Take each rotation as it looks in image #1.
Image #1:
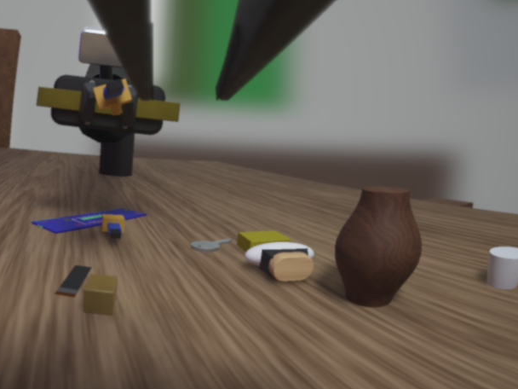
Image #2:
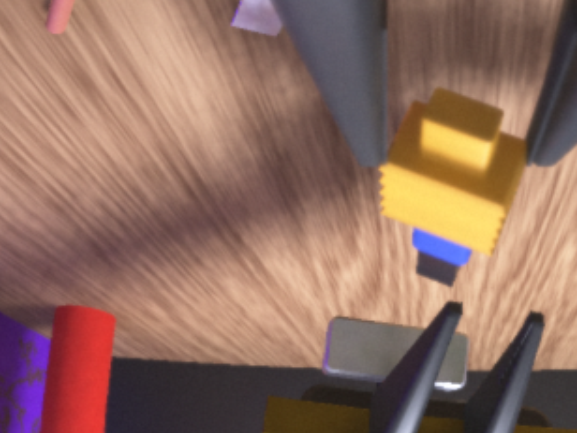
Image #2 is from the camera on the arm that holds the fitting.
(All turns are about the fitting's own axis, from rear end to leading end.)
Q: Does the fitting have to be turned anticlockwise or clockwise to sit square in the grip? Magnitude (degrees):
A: Clockwise, 23.1°

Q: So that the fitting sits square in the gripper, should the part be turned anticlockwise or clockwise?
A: Clockwise
